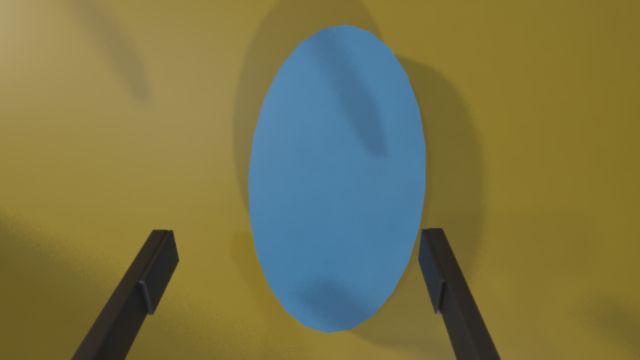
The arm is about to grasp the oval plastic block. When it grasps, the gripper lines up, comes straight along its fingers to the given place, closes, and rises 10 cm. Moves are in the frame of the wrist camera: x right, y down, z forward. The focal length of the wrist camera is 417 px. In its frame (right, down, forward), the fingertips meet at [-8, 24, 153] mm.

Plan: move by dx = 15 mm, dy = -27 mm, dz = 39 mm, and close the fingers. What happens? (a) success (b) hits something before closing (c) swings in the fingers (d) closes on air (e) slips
a
